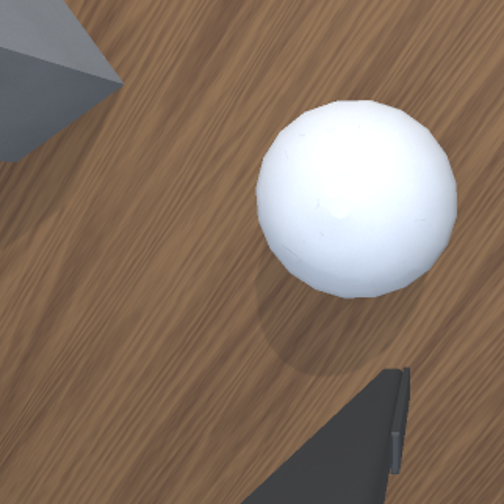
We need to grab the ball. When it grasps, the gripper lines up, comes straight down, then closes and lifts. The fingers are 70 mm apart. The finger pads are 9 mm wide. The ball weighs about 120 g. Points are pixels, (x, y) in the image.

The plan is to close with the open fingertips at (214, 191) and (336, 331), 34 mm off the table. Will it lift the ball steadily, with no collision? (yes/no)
no
